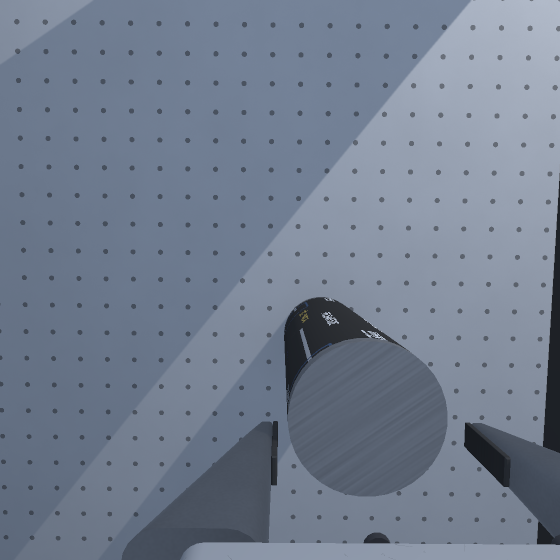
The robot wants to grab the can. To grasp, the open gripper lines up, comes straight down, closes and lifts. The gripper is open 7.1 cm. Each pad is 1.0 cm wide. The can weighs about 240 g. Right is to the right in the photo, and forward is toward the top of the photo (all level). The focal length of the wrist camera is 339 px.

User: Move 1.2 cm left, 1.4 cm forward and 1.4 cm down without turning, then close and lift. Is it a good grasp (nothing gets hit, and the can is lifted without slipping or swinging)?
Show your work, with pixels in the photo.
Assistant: Open fingertips: (250, 383) and (419, 384)
Their height above the table: 10.4 cm
Way in: clear.
The fingers overlap it by 3.0 cm from their tips.
Width at the pads: 5.3 cm
Once gripped, the pads press on it head-on.
Weight: about 240 g
Center of mass: (335, 360), 0.1 cm horizontally from the middle of where it's gripped
The pads can hold that.
Answer: Yes

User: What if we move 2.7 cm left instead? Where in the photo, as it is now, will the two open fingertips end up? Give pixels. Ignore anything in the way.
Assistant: (207, 432) and (393, 434)

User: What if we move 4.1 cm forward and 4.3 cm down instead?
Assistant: (278, 309) and (419, 310)
